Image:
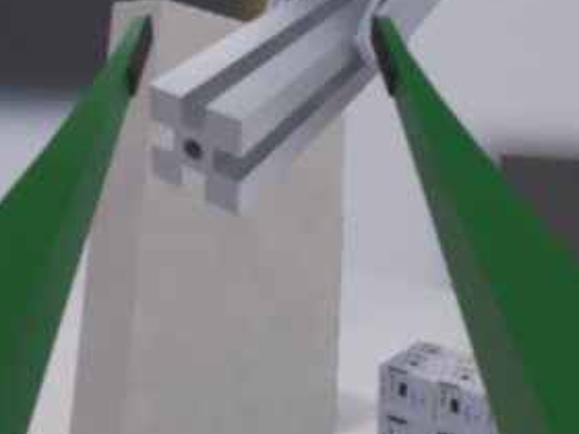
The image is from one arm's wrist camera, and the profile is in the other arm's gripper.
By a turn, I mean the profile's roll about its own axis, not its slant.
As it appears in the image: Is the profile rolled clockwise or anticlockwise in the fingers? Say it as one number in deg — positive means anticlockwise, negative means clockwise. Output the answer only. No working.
-13
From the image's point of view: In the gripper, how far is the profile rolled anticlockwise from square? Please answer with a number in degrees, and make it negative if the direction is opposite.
-13
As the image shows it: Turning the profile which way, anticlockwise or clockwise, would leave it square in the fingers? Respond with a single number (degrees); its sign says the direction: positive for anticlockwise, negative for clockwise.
13
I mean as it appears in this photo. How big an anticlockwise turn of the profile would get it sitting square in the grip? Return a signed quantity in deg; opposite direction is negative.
13
